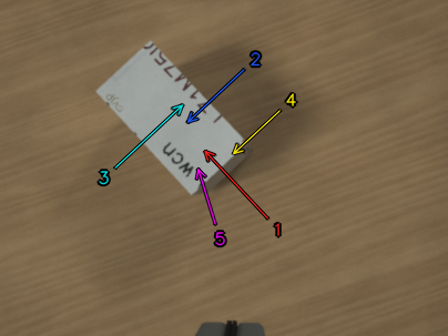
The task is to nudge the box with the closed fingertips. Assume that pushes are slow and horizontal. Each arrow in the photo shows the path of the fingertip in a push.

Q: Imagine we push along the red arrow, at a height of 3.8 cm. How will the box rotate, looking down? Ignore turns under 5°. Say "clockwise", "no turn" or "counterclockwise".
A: no turn
